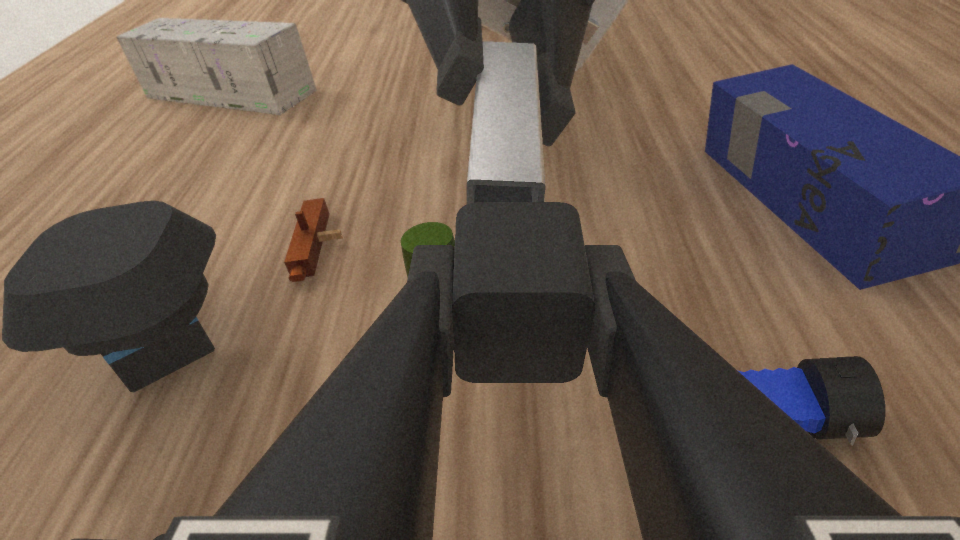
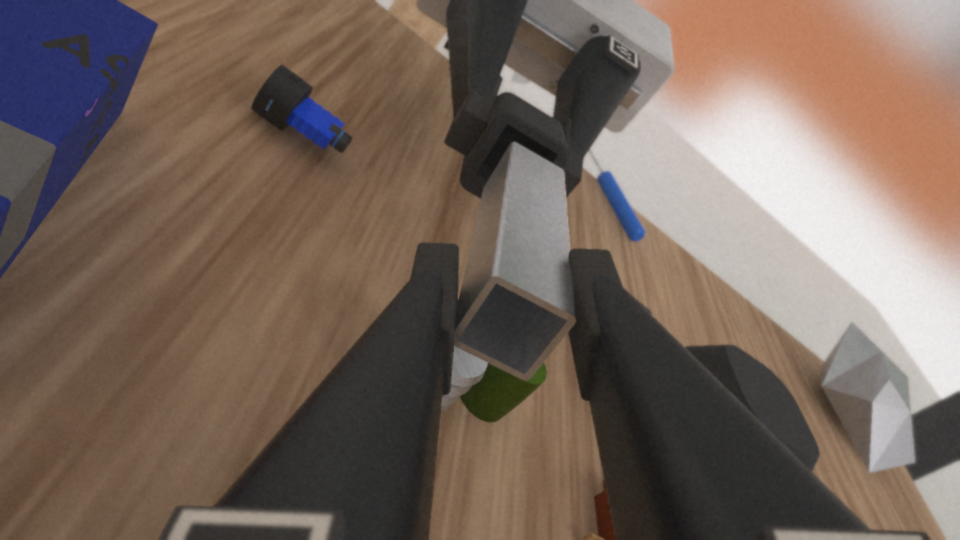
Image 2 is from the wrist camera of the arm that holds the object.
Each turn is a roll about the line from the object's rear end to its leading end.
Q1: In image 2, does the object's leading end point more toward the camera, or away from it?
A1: Away
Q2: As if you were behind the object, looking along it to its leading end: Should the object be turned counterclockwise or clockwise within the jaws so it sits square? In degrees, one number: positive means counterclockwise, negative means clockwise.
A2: +27
